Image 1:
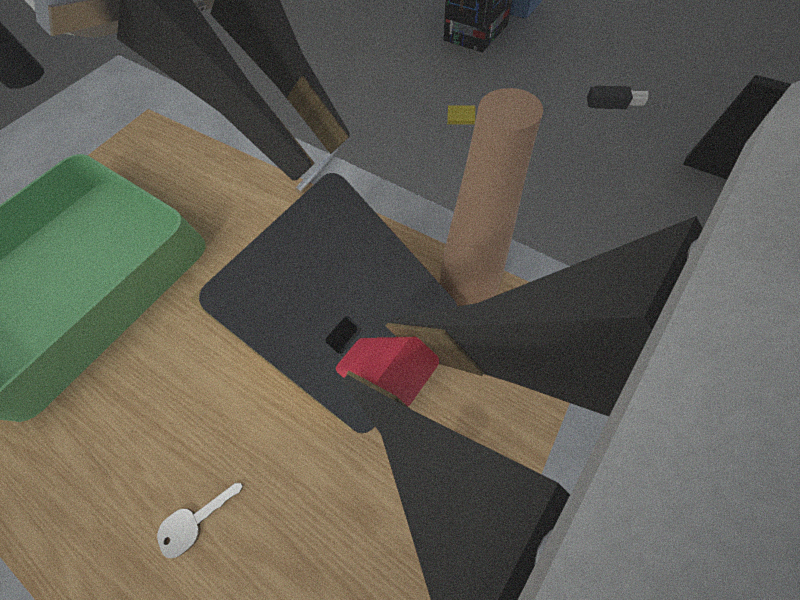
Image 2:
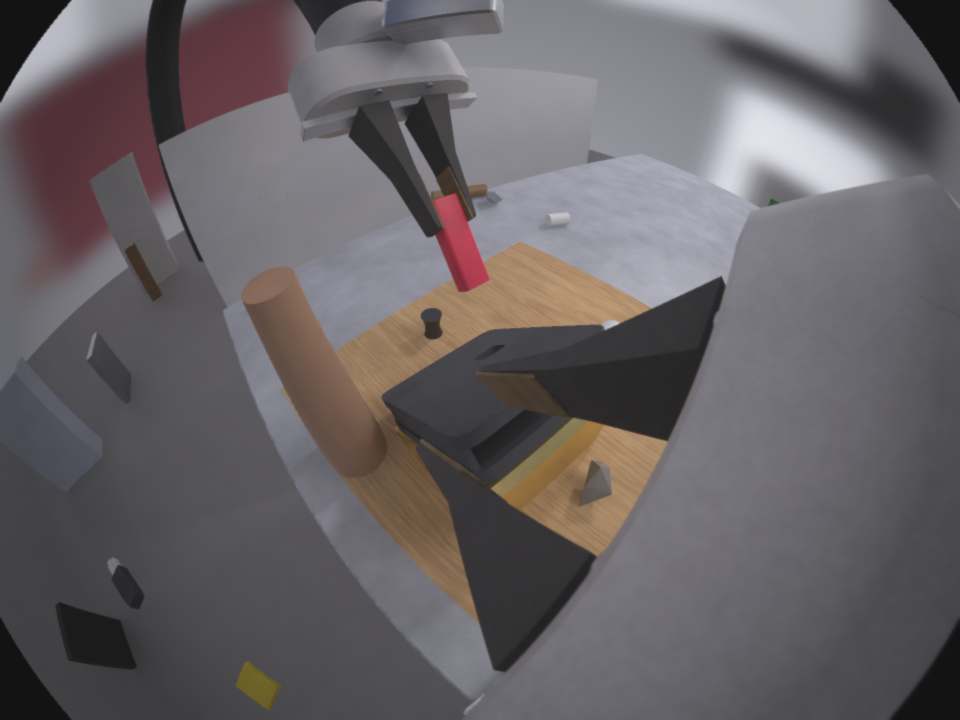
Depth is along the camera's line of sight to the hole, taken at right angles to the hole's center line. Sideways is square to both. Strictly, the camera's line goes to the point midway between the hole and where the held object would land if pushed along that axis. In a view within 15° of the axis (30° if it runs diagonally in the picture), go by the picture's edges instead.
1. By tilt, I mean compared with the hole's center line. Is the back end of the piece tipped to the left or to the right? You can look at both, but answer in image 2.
right

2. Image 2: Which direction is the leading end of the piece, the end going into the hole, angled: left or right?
left

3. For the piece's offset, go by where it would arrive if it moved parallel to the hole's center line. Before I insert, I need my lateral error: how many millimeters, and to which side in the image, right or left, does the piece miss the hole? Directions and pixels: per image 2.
8.1 mm, right

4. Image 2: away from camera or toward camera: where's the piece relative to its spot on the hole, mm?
away from camera, 6.6 mm

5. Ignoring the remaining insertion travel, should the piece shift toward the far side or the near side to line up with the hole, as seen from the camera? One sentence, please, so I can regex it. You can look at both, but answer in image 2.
It should shift toward the near side.

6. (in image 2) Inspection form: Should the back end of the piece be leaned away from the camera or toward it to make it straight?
The back end should be leaned 6.0° away from the camera.
